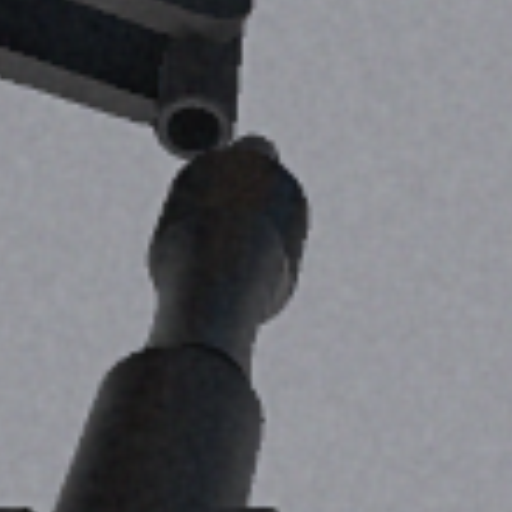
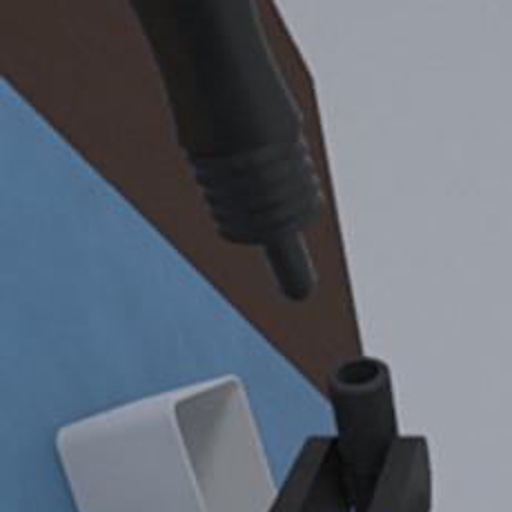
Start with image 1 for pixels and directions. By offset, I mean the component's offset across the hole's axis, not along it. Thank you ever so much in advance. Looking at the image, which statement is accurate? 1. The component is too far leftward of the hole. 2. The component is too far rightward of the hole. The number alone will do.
2

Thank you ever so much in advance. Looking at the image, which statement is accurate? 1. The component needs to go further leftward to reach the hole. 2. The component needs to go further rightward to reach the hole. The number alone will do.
1

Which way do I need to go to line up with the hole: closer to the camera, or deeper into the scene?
Deeper into the scene.

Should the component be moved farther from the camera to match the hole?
Yes

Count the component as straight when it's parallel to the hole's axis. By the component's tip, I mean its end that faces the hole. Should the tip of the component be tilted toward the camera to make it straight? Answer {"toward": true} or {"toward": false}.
{"toward": true}

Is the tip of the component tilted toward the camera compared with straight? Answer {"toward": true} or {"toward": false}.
{"toward": false}

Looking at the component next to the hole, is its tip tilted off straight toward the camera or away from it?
Its tip is tilted off away from the camera.

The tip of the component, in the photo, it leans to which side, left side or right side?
right
